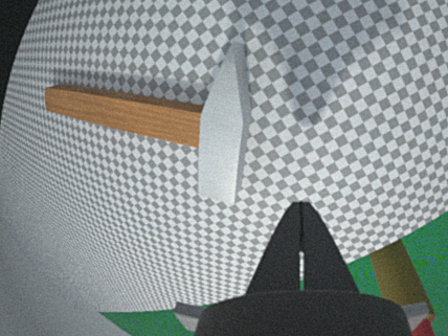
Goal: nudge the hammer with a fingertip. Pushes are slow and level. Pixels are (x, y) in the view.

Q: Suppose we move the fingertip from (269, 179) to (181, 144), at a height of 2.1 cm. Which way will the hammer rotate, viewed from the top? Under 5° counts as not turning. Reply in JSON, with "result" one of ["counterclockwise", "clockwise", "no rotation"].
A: {"result": "clockwise"}
